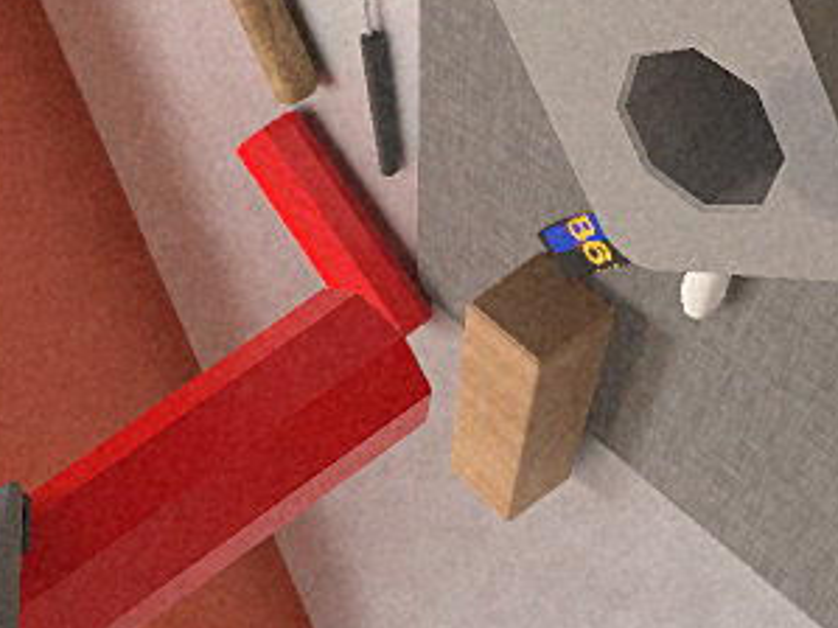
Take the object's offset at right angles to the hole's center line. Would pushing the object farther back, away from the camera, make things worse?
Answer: Yes
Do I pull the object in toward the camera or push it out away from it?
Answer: Pull it in toward the camera, 4.8 mm.
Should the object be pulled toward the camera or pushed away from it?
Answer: pulled
